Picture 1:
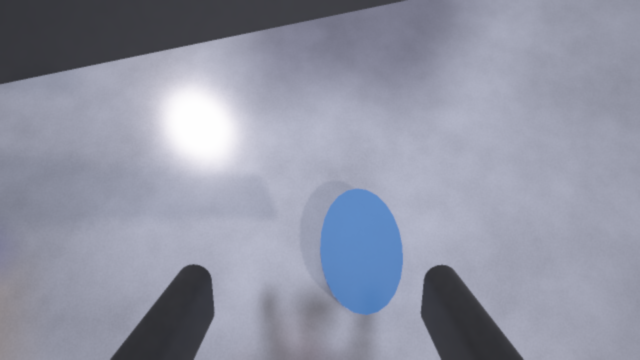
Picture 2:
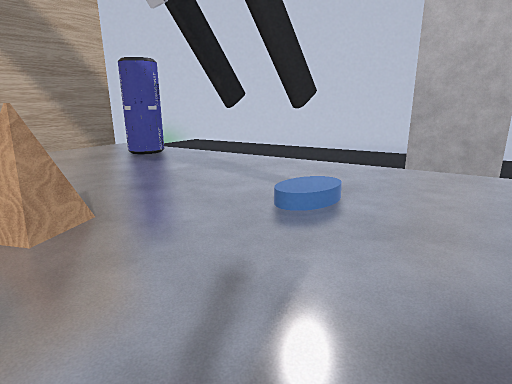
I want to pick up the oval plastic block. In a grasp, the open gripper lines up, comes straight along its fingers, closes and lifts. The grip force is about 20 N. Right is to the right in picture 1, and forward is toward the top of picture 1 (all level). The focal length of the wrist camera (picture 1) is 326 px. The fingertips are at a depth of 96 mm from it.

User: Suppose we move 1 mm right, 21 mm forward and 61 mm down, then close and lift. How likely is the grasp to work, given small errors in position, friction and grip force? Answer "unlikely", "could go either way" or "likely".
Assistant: unlikely
